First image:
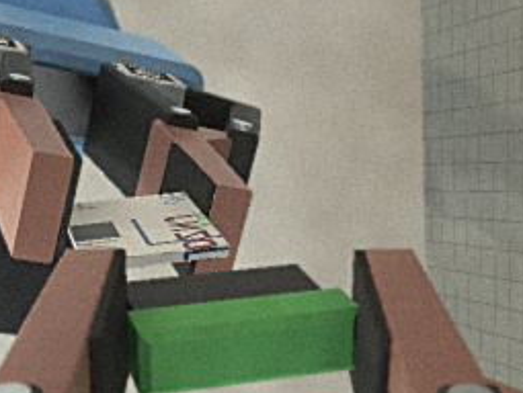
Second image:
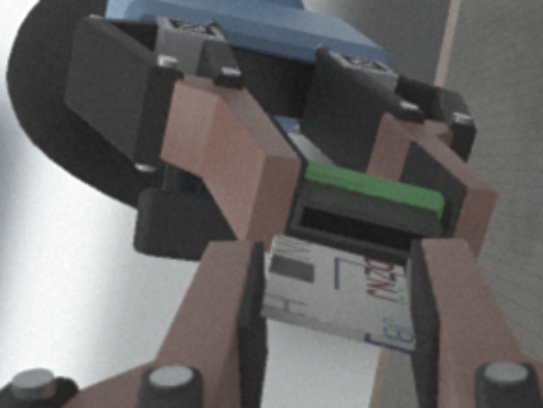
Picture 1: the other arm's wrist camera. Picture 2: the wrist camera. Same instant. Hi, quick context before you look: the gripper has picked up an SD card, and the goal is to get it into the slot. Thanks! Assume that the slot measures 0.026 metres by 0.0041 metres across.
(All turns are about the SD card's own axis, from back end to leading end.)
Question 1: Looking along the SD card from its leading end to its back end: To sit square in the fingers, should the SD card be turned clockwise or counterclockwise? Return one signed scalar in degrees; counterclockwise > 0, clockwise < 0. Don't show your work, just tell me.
-16
